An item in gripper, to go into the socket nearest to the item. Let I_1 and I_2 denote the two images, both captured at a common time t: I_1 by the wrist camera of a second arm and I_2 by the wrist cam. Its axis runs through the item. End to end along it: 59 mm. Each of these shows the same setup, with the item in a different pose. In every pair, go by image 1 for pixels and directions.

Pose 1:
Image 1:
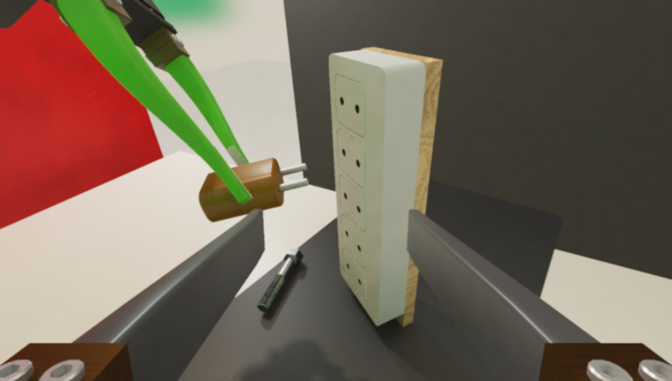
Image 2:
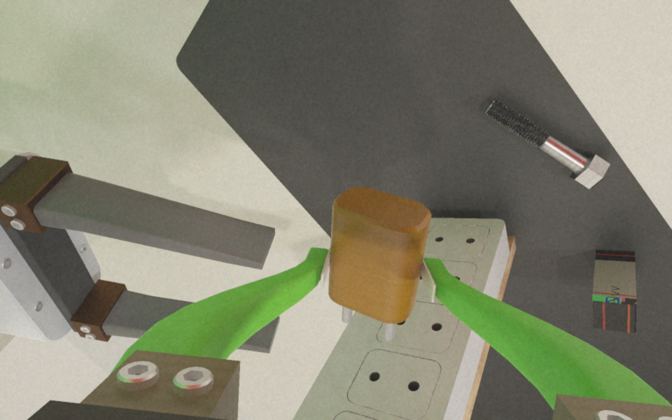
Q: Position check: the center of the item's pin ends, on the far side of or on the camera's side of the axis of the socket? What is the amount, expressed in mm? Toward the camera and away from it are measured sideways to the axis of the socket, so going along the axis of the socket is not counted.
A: camera's side, 2.9 mm
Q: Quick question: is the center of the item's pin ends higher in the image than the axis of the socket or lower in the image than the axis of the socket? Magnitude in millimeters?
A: lower, 2.9 mm
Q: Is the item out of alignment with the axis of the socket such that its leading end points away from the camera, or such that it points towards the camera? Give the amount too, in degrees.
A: towards, 21 degrees
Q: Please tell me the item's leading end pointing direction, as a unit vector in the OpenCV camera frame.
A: [0.97, -0.23, 0.00]

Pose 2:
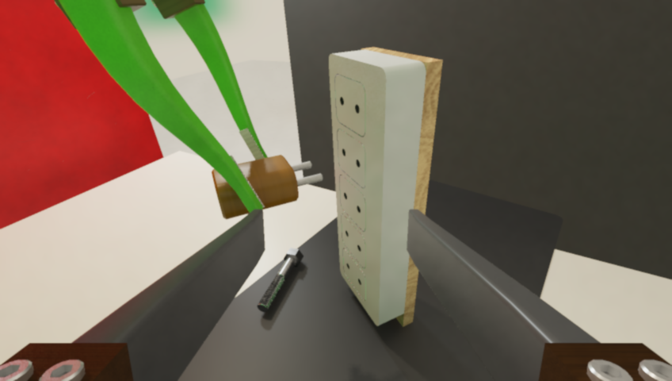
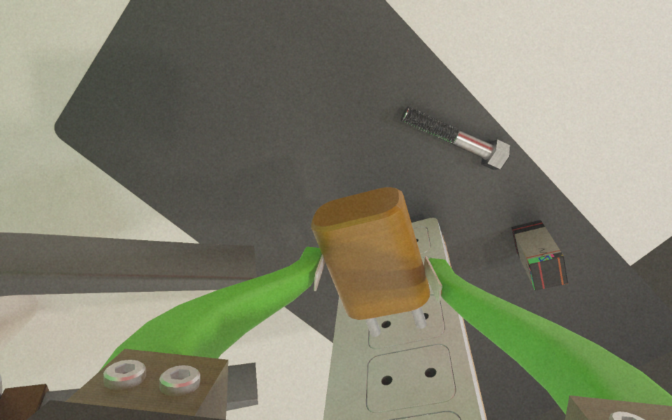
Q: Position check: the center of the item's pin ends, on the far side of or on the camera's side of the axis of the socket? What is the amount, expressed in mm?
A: far side, 4.2 mm
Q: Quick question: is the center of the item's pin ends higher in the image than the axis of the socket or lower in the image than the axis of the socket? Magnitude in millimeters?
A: lower, 2.3 mm
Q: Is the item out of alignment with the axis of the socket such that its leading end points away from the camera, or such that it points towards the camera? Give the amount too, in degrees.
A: towards, 2 degrees
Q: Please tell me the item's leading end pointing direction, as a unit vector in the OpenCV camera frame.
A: [0.91, -0.24, 0.32]

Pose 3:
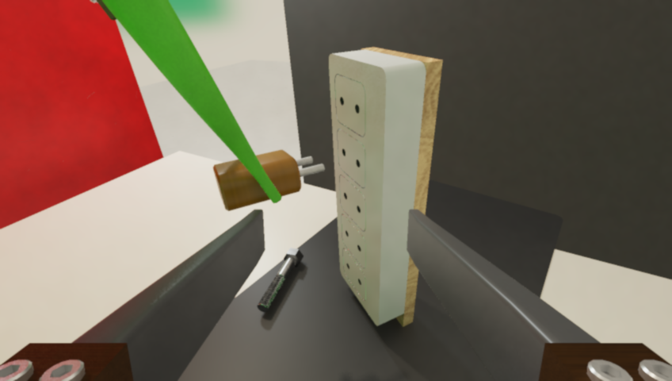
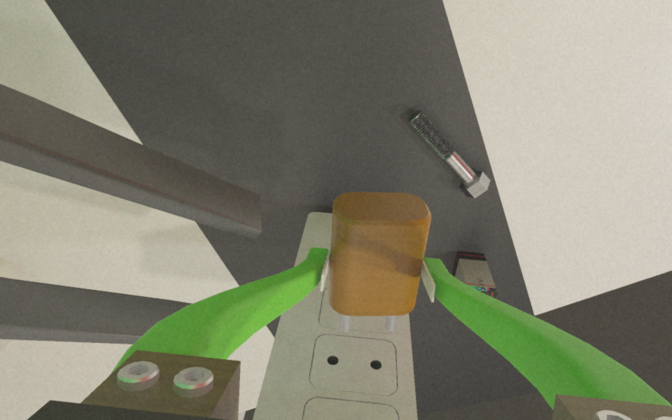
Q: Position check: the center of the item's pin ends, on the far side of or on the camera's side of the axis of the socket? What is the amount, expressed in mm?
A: far side, 3.4 mm
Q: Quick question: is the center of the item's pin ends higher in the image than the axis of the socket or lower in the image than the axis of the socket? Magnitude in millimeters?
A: higher, 1.8 mm
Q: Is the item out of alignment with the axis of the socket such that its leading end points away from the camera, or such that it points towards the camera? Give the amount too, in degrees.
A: 0 degrees
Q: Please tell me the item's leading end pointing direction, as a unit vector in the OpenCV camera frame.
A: [0.90, -0.26, 0.35]

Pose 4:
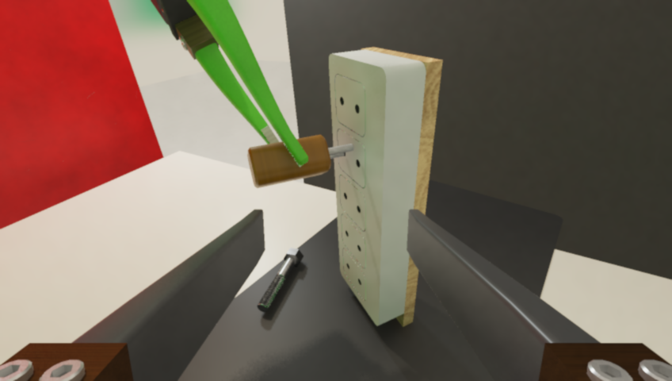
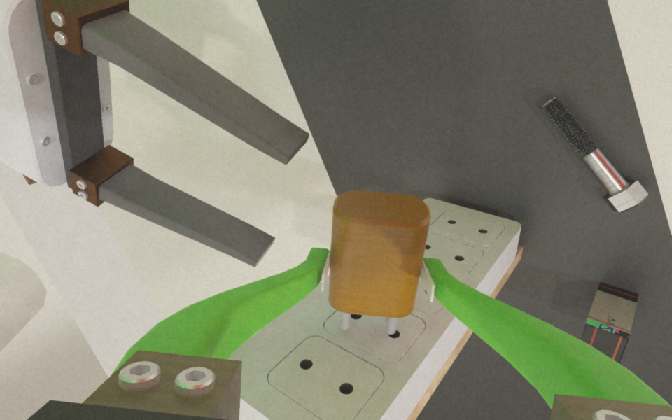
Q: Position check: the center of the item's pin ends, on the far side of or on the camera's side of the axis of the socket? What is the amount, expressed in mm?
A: camera's side, 2.6 mm
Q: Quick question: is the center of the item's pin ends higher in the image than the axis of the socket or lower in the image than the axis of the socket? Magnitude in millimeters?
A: higher, 5.1 mm
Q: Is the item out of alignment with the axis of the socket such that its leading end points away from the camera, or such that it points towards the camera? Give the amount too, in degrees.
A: towards, 5 degrees
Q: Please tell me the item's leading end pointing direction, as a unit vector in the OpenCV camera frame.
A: [0.93, -0.22, 0.28]

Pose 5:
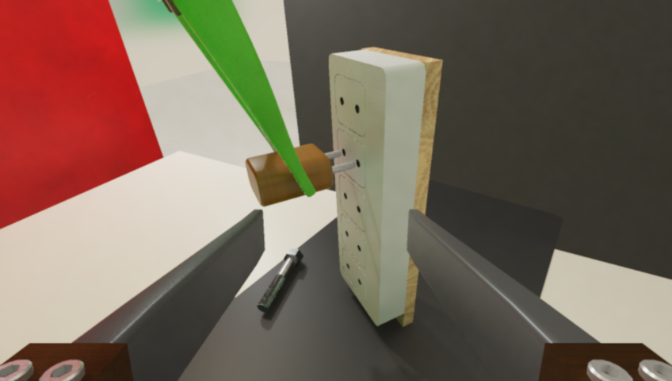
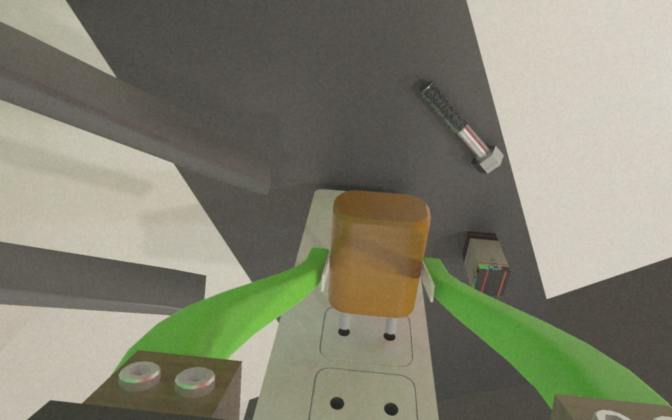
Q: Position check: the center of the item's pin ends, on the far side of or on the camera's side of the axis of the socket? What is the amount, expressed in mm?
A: 0.0 mm
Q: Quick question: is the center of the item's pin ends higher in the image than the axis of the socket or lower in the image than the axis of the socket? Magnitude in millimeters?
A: 0.0 mm
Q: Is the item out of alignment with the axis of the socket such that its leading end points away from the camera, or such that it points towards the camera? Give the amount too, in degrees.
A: 0 degrees
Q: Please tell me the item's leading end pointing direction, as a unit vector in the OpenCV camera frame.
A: [0.90, -0.26, 0.35]

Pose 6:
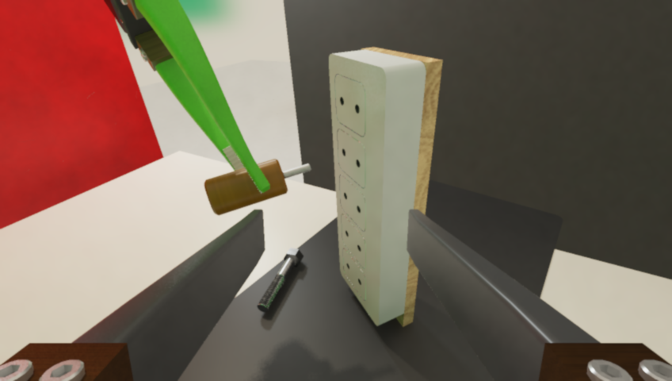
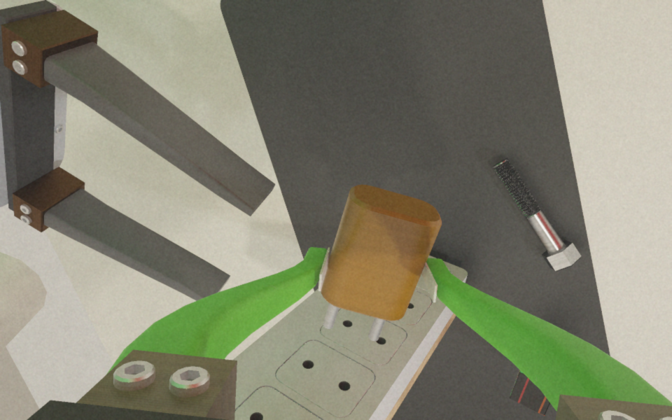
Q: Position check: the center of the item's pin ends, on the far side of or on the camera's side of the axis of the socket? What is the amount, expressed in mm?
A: far side, 7.8 mm
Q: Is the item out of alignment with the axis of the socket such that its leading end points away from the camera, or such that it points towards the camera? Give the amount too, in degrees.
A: towards, 9 degrees
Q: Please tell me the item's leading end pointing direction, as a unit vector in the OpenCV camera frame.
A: [0.93, -0.31, 0.19]
